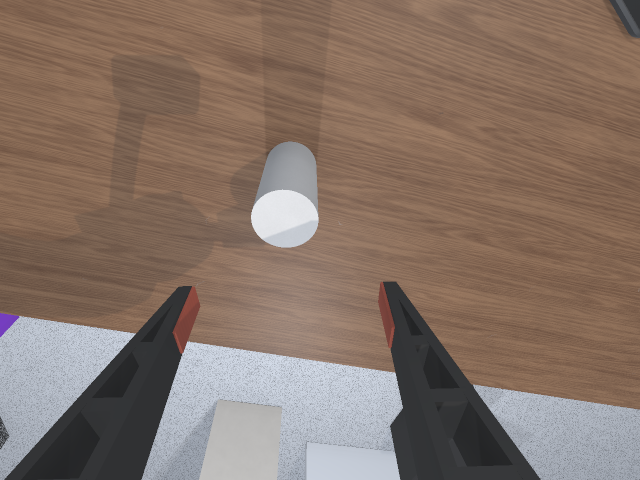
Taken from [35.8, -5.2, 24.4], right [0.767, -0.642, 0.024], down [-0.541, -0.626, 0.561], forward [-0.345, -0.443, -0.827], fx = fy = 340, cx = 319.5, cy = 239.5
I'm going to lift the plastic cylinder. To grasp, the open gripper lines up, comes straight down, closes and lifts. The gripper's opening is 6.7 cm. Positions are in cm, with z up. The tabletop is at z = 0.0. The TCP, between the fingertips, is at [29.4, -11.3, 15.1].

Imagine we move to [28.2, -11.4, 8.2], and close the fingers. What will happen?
The fingers miss it, and close on air.

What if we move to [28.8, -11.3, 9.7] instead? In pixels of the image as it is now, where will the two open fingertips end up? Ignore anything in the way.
[218, 227] and [350, 225]

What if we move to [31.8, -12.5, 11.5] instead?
[274, 229] and [423, 226]
